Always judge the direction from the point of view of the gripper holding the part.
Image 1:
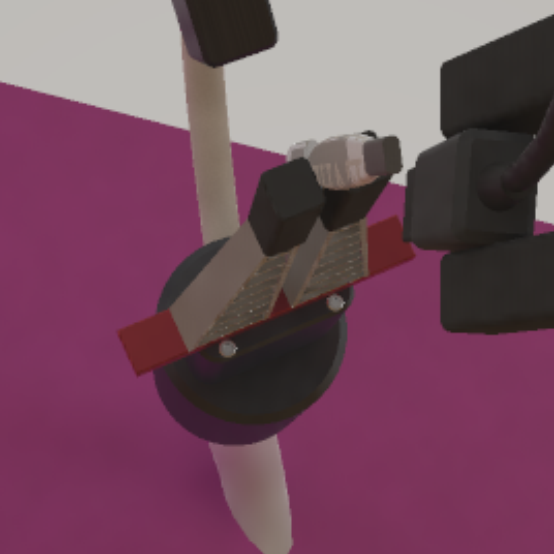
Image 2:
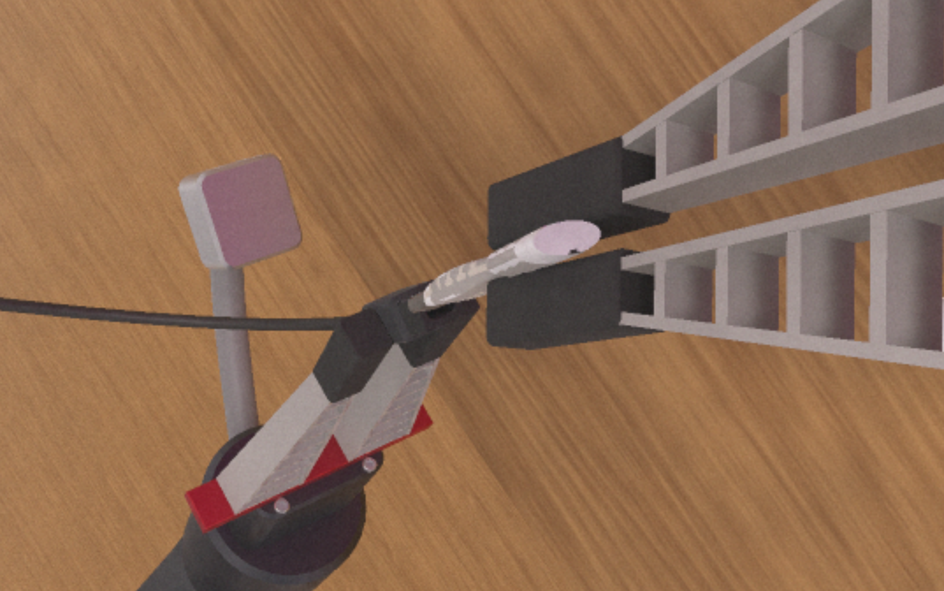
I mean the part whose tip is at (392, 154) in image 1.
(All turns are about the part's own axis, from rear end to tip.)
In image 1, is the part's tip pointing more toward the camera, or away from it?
toward
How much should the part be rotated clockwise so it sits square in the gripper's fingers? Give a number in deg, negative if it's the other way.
12
